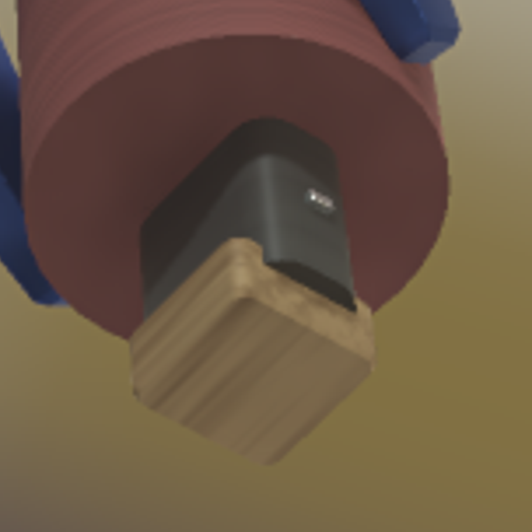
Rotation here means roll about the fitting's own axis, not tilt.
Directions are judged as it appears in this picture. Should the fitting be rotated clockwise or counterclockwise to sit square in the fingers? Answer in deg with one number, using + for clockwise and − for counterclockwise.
11
